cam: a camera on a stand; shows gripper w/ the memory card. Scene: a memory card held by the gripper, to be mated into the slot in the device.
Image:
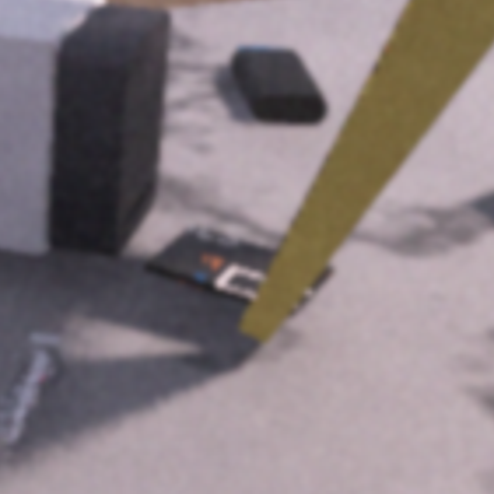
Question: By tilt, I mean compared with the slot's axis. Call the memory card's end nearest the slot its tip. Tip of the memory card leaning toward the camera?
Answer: No
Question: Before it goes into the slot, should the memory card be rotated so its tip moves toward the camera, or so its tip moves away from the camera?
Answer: It should be rotated so its tip moves toward the camera.
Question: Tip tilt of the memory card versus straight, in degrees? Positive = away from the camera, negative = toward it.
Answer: +8°
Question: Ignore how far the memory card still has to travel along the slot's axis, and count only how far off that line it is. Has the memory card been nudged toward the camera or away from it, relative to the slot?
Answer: Toward it
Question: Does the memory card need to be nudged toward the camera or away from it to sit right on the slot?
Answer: Away from it
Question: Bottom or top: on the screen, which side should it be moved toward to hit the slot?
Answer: top
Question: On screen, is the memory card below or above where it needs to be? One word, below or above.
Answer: below
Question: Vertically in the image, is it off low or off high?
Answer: Low
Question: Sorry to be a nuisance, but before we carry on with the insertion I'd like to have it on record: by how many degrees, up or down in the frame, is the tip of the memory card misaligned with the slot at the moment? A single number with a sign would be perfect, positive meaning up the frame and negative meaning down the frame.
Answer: +7°
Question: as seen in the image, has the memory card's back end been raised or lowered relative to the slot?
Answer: it's been lowered.
